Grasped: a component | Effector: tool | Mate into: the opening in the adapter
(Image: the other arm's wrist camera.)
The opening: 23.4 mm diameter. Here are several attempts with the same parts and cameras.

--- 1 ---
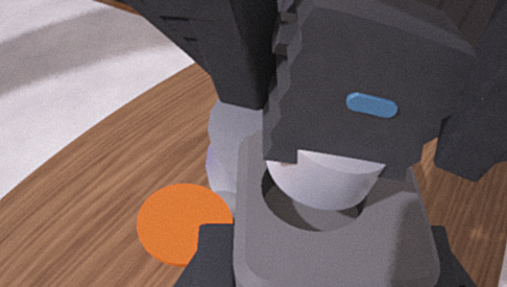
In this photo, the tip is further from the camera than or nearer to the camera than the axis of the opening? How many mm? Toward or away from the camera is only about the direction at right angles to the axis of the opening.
further, 1.9 mm
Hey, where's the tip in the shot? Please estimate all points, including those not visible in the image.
(318, 167)
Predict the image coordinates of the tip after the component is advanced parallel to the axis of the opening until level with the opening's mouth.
(316, 180)

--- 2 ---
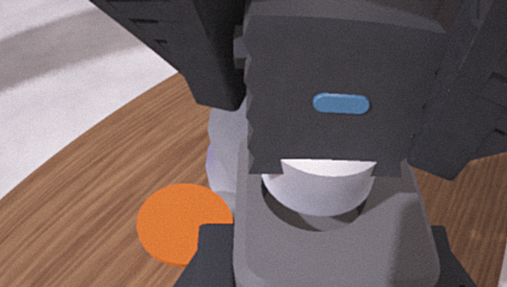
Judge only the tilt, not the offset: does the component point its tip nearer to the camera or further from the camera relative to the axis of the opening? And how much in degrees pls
0°
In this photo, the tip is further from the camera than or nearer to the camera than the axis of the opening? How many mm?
0.0 mm
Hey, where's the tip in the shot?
(317, 173)
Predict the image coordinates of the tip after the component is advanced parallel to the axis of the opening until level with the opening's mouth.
(314, 186)
